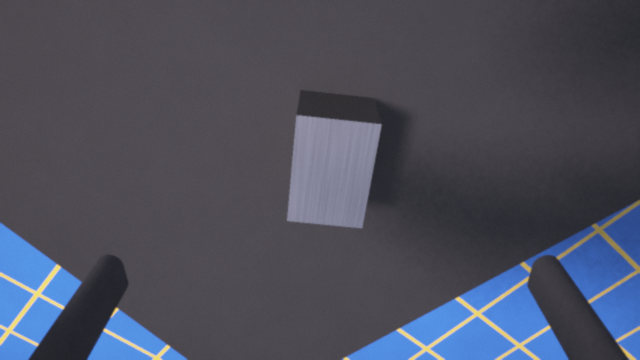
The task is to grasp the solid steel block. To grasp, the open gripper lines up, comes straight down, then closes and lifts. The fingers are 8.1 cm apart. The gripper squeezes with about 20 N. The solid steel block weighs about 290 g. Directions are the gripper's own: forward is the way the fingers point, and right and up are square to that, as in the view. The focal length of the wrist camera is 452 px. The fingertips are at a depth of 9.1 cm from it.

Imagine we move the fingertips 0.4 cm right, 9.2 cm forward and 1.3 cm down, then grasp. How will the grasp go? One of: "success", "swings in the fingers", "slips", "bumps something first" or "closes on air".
success

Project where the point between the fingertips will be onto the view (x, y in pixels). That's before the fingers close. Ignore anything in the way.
[337, 144]
